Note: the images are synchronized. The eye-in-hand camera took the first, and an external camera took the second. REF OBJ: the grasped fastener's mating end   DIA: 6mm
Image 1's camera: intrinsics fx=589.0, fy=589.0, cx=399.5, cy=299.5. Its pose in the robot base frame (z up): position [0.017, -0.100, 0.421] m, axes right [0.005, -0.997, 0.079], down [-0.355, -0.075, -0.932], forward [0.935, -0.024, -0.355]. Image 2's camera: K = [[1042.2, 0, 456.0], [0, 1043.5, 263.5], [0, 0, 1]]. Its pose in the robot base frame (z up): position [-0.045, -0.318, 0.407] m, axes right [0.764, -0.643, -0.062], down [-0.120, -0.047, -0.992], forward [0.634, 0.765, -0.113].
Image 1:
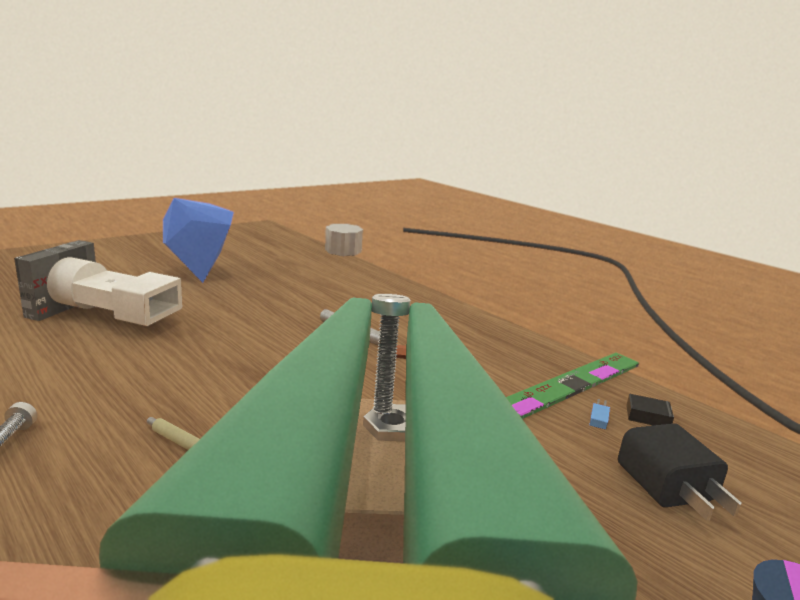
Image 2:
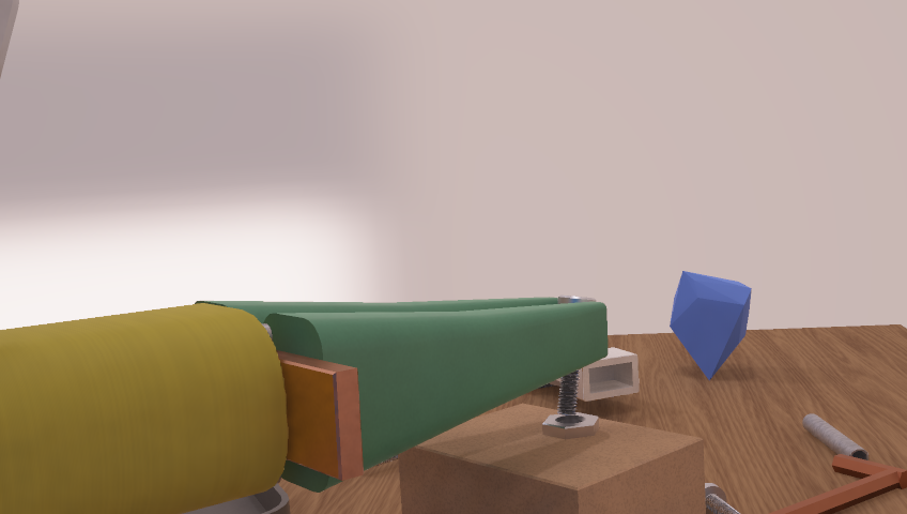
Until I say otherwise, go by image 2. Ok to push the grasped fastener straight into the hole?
No. Swing the grasped fastener's top 8° left and 8° closer to the camera, pivoting on its lower end. Shift the grasped fastener 1.1 mm right and 3.4 mm closer to the camera. Then slide it straight in.
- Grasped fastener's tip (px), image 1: [382, 411]
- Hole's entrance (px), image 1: [392, 416]
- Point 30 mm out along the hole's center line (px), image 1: [400, 326]
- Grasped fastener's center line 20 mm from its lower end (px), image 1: [387, 347]
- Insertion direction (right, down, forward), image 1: [-0.08, 0.93, 0.35]
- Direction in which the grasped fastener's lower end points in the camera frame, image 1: [-0.08, 0.98, 0.16]
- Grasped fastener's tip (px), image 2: [566, 414]
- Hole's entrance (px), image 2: [570, 419]
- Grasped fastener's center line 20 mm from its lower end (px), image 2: [572, 347]
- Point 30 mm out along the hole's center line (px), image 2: [565, 319]
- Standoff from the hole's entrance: 0.7 mm
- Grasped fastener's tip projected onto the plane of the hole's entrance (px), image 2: [566, 416]
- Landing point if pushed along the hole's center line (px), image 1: [382, 413]

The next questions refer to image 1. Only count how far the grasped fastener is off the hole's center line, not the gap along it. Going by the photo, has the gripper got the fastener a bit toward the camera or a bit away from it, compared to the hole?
A bit away from the camera, 1.5 mm.

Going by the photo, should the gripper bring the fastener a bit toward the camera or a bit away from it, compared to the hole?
A bit toward the camera, 1.5 mm.
